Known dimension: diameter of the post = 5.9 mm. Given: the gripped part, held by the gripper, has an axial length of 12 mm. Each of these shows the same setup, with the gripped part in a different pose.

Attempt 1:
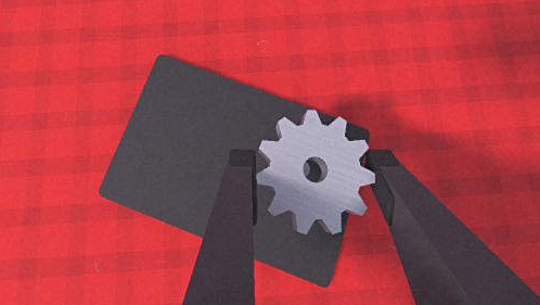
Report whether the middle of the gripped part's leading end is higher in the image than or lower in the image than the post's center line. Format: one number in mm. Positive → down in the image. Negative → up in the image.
0.9

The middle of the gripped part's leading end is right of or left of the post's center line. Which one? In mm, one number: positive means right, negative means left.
2.4
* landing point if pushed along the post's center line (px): (308, 171)

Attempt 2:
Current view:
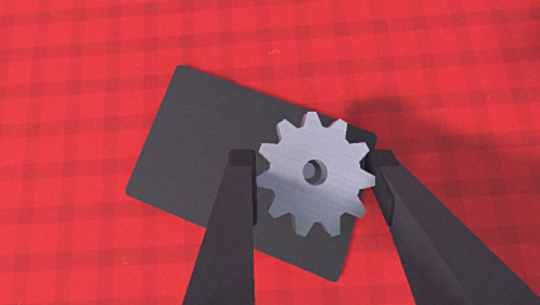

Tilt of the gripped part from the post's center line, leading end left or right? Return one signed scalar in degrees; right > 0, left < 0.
-3

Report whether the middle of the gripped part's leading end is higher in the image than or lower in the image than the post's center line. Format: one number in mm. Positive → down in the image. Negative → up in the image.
0.0

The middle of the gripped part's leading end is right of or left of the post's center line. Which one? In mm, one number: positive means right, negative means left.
-0.2
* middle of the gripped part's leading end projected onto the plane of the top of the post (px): (306, 170)

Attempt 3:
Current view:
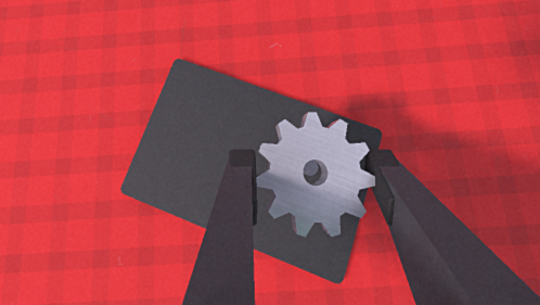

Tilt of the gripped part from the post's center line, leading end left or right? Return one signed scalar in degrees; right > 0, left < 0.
-4

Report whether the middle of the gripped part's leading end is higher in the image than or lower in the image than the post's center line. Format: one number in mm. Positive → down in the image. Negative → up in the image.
1.3

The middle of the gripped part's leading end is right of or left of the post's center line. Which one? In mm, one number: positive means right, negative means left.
-0.8
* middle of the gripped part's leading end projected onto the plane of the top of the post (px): (307, 170)

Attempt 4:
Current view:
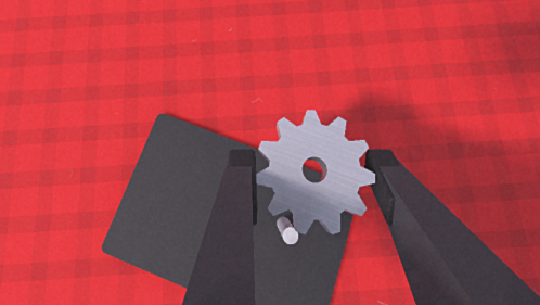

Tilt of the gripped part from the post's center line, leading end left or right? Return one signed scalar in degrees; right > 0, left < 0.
2

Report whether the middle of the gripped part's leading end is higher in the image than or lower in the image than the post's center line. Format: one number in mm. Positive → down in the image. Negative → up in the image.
-23.2

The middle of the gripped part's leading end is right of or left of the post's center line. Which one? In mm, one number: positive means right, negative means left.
5.8
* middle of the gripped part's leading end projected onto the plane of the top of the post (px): (303, 171)

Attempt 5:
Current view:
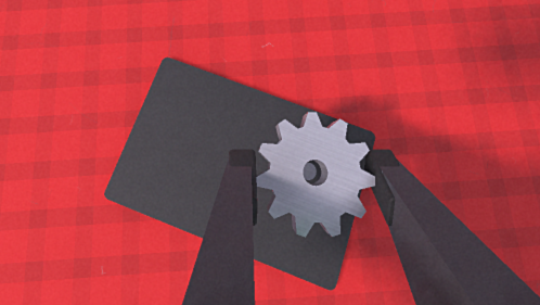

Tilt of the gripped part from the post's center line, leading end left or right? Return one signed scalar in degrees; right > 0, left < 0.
0

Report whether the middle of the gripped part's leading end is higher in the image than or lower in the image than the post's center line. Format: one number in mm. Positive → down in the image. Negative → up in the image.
0.0

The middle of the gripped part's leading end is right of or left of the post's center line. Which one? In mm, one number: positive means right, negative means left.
0.0
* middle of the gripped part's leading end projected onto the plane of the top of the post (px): (308, 171)
